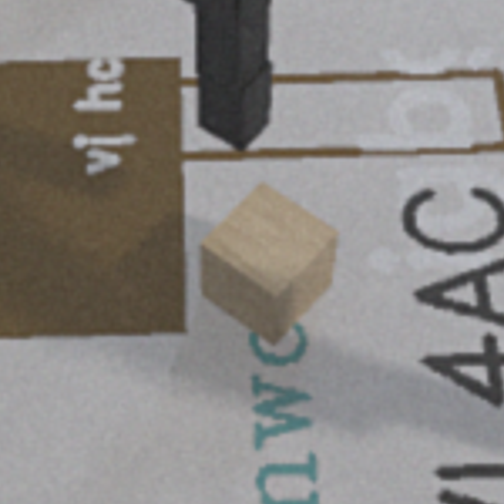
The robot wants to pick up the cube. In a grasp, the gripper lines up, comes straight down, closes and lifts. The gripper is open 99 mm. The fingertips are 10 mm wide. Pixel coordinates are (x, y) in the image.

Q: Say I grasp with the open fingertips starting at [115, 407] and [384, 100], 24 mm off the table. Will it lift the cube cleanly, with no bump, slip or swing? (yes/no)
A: no
